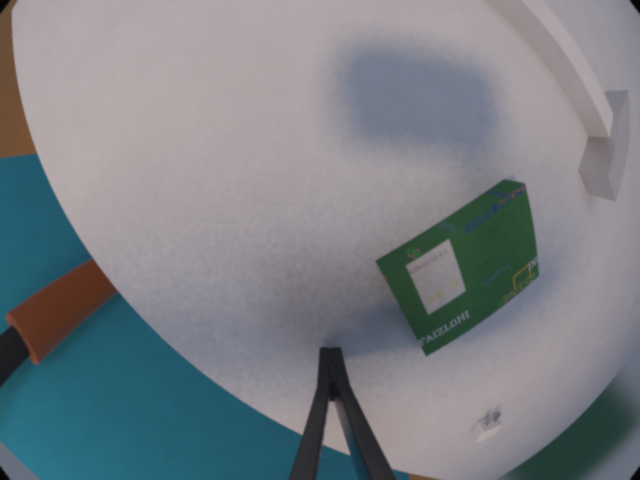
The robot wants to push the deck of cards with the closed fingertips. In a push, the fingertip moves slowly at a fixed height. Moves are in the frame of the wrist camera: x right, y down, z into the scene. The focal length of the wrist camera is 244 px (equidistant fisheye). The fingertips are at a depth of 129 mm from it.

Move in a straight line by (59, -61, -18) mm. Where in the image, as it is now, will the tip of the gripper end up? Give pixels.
(447, 253)

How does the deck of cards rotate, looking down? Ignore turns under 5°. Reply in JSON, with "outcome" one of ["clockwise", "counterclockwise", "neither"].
{"outcome": "clockwise"}

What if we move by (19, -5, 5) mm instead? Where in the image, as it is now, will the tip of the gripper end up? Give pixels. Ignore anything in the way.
(361, 346)

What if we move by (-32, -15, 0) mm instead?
(272, 334)
